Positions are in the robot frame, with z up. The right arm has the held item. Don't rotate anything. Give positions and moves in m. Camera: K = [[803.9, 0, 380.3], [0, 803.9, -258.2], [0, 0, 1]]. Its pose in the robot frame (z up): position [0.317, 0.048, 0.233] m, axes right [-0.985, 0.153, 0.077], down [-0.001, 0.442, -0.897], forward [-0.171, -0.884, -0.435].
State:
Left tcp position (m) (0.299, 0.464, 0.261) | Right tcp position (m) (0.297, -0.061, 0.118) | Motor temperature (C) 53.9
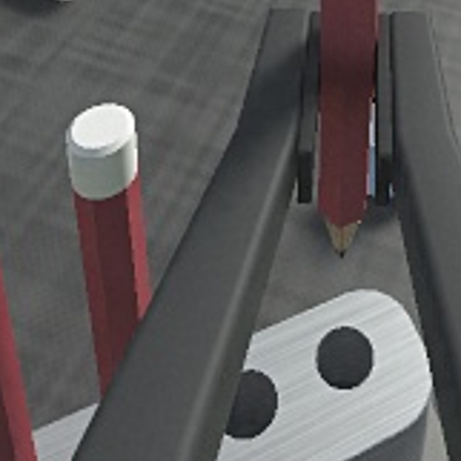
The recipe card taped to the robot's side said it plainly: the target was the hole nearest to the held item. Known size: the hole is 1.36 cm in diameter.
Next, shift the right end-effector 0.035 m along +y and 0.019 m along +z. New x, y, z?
(0.297, -0.026, 0.137)
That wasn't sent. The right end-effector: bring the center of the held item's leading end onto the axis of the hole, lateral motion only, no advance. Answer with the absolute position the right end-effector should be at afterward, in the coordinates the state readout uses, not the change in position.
(0.295, -0.063, 0.118)
